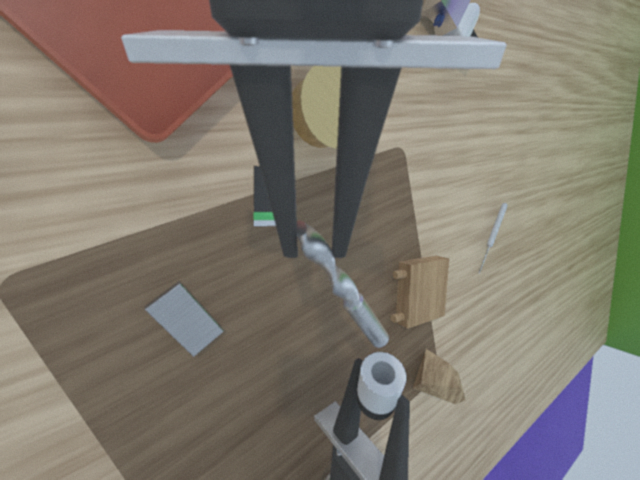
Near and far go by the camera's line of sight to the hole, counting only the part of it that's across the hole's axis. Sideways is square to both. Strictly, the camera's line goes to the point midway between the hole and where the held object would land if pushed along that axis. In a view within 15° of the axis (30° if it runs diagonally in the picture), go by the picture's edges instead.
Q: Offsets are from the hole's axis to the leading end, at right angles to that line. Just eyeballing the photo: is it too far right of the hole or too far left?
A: It's too far left.

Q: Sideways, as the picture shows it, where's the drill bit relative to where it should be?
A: Too far left

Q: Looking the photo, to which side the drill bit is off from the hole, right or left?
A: Left

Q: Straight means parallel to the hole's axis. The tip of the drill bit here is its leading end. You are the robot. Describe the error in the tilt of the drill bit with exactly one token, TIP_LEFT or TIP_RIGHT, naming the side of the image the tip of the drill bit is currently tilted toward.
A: TIP_RIGHT

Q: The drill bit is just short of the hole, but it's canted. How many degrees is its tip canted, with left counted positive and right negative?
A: -24°

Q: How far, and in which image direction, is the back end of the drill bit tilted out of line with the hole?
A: 24° to the left

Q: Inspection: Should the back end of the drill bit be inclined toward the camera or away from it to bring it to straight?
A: The back end should be inclined 12° away from the camera.

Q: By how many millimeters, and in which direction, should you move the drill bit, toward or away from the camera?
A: 18 mm toward the camera

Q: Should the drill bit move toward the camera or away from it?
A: toward

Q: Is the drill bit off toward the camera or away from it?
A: away
